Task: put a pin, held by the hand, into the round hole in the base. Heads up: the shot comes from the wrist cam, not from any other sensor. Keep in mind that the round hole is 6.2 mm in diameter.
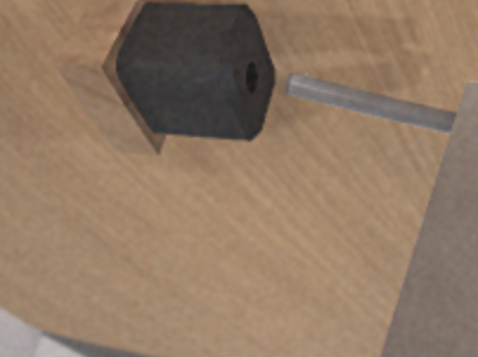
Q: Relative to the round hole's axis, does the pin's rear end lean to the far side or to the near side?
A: Far side
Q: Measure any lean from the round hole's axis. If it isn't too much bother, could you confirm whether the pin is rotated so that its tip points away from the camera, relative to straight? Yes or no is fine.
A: No
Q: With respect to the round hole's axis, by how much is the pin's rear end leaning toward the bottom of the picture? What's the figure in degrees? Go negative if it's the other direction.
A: 13
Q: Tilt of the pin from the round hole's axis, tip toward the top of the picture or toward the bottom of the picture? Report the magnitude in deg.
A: Up, 13°
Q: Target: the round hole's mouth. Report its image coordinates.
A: (251, 77)
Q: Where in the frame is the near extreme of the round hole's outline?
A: (246, 77)
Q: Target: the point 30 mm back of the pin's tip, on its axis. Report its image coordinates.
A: (433, 118)
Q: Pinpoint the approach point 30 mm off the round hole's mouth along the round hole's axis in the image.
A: (400, 81)
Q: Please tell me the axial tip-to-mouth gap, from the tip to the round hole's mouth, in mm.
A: 8 mm
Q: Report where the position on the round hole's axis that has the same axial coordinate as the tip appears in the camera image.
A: (287, 78)
